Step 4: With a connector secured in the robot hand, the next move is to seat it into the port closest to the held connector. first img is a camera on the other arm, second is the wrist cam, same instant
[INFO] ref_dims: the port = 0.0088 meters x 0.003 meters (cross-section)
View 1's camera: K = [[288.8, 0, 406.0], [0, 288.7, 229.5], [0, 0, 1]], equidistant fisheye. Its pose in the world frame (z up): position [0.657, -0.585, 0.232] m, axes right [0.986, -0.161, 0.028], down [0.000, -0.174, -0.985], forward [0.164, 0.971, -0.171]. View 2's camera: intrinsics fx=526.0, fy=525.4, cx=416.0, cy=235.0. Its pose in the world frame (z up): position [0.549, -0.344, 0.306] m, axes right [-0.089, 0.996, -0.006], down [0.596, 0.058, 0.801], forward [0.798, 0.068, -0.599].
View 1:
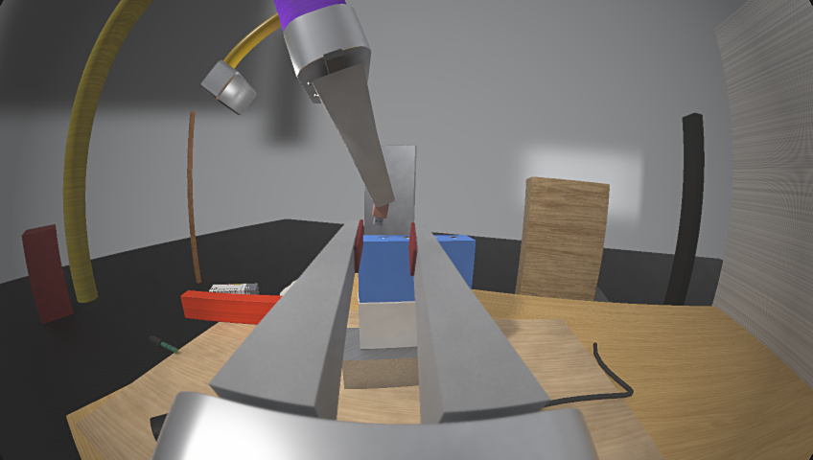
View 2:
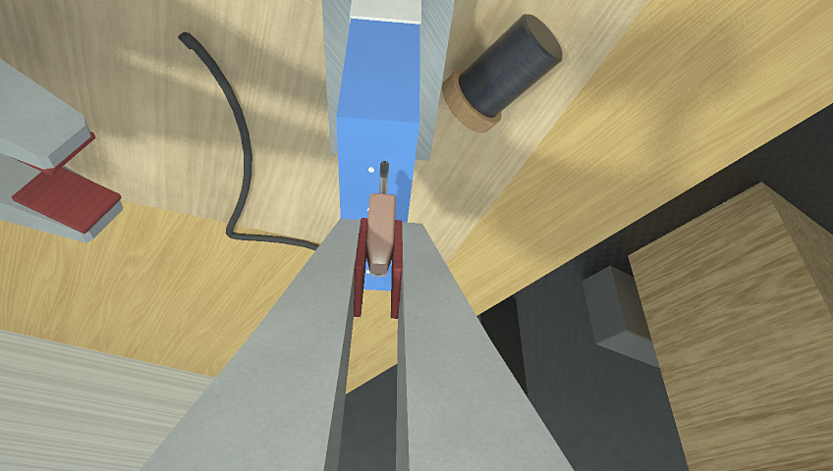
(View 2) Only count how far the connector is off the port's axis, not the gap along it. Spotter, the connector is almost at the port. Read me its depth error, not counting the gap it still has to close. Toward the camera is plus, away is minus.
+4.9 mm

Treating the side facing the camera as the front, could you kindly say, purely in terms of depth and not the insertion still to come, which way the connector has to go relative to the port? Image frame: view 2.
Toward the back

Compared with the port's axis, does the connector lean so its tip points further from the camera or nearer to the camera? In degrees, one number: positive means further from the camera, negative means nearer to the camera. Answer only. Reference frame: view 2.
-10
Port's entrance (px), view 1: (383, 237)
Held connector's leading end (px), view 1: (377, 225)
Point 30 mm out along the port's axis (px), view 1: (383, 202)
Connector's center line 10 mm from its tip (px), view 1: (379, 213)
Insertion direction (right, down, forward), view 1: [-0.03, 0.98, 0.17]
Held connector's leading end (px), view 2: (383, 184)
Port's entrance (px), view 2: (384, 170)
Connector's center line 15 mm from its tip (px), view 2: (381, 226)
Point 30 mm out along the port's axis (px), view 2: (380, 242)
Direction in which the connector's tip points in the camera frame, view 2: [0.02, -0.89, 0.45]
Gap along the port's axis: 10.7 mm
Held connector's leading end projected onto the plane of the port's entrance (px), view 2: (385, 159)
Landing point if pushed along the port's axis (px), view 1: (377, 237)

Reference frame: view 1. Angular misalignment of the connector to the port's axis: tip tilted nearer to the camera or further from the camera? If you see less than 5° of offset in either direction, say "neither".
neither
